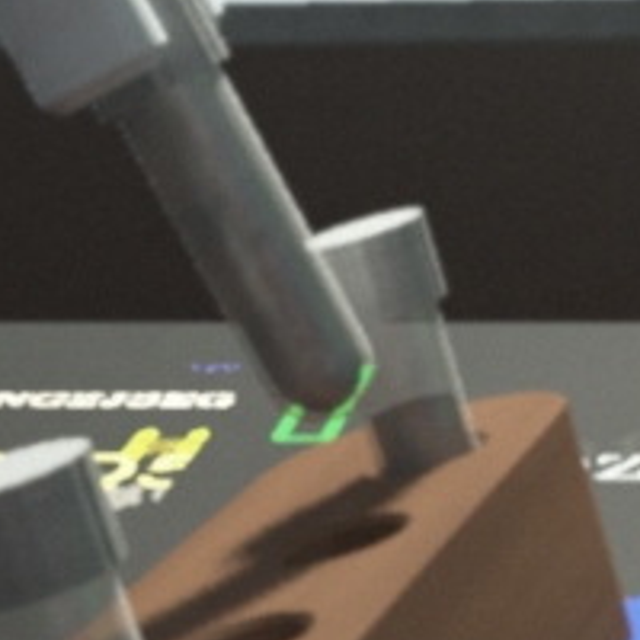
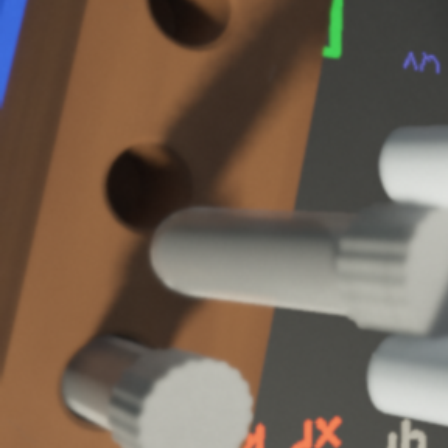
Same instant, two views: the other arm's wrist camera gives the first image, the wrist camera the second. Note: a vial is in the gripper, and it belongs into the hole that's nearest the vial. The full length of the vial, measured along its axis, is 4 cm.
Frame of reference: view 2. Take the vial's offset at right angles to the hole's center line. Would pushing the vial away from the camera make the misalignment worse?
No
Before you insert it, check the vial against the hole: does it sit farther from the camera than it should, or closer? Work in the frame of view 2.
Closer
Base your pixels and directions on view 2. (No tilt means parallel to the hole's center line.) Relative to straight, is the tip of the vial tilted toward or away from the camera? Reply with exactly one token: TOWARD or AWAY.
TOWARD
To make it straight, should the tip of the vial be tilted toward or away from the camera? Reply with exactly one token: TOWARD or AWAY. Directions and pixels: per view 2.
AWAY
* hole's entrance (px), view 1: (342, 538)
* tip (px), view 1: (343, 414)
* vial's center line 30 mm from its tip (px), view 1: (176, 110)
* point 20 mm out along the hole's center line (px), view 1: (272, 320)
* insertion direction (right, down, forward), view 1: [0.28, 0.92, 0.27]
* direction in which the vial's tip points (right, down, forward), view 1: [0.47, 0.85, 0.24]
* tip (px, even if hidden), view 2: (171, 248)
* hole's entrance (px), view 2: (153, 186)
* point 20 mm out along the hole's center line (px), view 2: (233, 189)
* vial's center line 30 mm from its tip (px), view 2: (365, 265)
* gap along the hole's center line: 9.1 mm
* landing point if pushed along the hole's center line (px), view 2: (138, 243)
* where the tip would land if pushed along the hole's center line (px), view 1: (374, 510)
